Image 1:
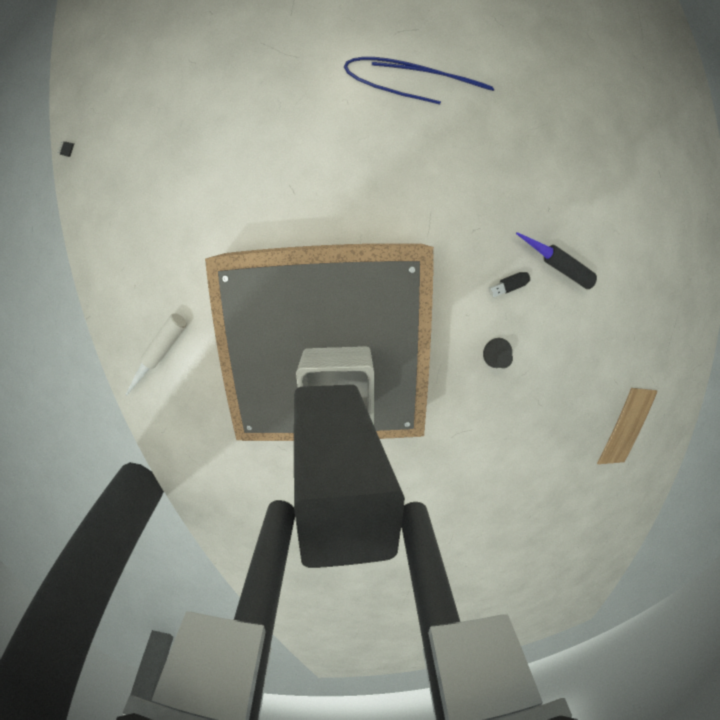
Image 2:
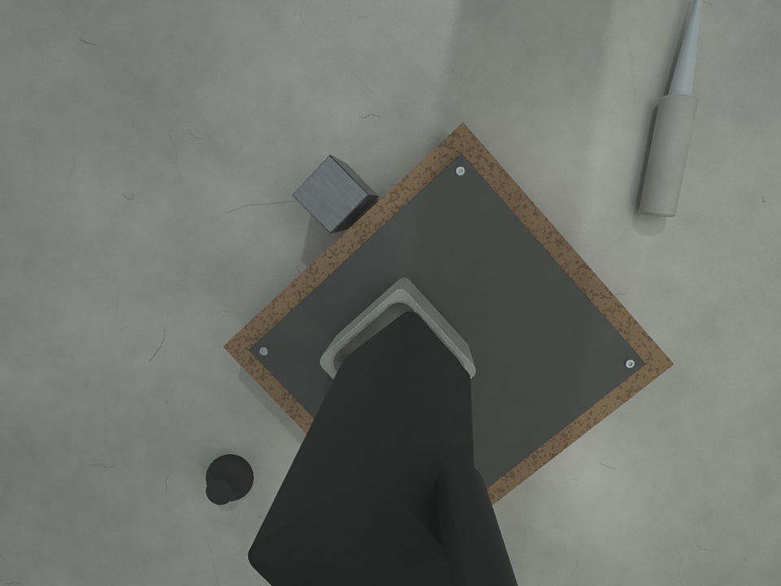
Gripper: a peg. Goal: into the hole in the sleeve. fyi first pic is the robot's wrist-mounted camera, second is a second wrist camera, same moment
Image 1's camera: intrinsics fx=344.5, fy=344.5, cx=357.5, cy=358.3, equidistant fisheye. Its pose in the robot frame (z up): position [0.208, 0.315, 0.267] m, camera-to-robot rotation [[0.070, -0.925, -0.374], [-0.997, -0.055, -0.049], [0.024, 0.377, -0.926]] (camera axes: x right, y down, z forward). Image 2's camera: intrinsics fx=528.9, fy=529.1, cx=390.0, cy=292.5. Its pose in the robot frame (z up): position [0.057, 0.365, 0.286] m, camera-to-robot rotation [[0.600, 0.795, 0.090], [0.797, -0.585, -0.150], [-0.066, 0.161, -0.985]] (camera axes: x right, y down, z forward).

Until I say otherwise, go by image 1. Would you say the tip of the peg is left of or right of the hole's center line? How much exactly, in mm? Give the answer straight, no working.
5.0 mm left

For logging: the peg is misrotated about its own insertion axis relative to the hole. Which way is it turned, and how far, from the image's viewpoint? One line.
clockwise 2.8 degrees

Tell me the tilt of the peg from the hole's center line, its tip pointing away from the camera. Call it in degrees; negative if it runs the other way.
4.9

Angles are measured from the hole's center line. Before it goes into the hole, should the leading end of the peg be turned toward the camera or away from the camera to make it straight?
toward

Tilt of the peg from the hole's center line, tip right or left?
Left

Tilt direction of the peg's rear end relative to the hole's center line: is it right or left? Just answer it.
Right
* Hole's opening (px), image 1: [336, 402]
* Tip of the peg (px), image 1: [327, 414]
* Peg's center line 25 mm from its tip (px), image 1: [331, 436]
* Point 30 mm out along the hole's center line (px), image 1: [334, 428]
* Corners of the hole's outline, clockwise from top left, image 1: [301, 373], [368, 371], [369, 428], [307, 429]
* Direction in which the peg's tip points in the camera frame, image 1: [-0.16, -0.31, 0.94]
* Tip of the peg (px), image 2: [405, 371]
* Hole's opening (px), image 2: [397, 366]
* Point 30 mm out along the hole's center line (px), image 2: [392, 392]
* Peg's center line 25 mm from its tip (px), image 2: [398, 405]
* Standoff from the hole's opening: 15.9 mm
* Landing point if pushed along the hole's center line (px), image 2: [407, 359]
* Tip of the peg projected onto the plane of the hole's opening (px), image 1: [328, 401]

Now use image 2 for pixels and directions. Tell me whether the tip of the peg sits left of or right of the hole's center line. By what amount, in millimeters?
3.6 mm right

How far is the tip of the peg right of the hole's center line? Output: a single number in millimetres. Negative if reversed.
3.6
